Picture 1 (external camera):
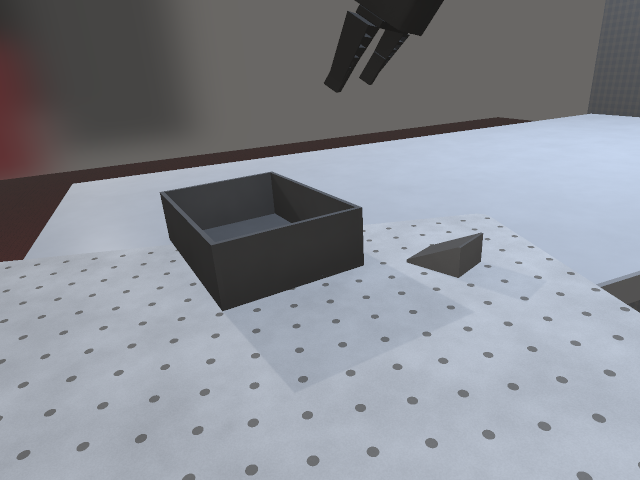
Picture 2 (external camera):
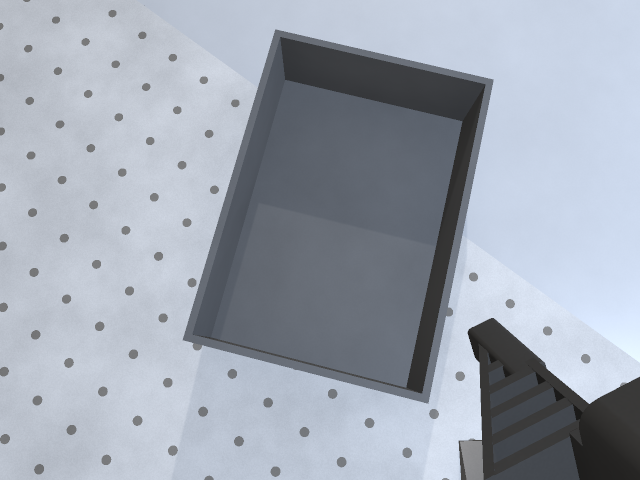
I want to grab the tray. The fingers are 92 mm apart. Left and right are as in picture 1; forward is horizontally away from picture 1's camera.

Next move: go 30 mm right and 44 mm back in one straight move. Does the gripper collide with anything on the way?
No
